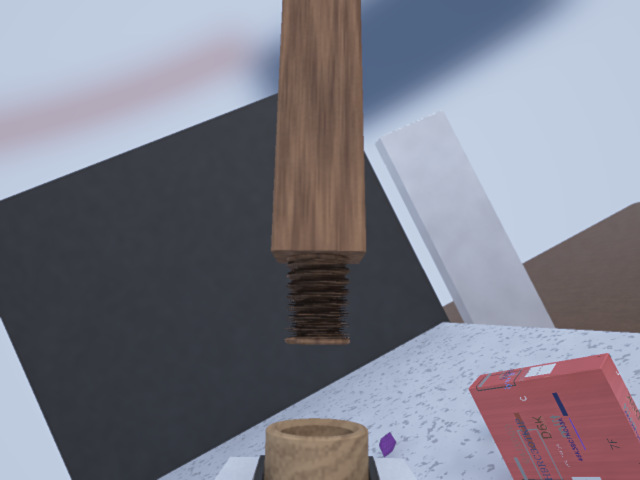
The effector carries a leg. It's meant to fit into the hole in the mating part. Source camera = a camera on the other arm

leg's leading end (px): (317, 343)
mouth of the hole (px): (317, 427)
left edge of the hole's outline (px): (280, 427)
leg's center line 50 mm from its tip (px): (319, 143)
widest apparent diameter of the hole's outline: 74 px
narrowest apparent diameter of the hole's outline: 15 px
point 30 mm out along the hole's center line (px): (318, 298)
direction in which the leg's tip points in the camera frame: [-0.01, 0.98, -0.19]
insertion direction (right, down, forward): [-0.01, 0.98, -0.19]
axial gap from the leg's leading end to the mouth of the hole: 19.3 mm
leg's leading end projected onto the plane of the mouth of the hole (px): (316, 430)
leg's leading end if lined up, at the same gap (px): (317, 343)
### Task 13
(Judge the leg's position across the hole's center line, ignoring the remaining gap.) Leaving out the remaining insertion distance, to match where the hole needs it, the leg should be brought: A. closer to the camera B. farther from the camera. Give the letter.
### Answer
B
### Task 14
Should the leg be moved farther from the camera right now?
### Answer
Yes
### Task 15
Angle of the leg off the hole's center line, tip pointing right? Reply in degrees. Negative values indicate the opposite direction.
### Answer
0
